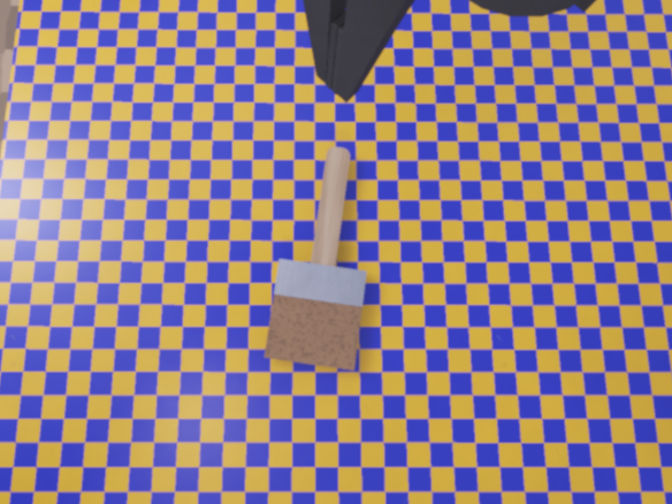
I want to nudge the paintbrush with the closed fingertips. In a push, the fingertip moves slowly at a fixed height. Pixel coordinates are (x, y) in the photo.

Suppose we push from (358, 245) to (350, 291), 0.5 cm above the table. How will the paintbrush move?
It slides, and turns clockwise by about 15° (seen from above).
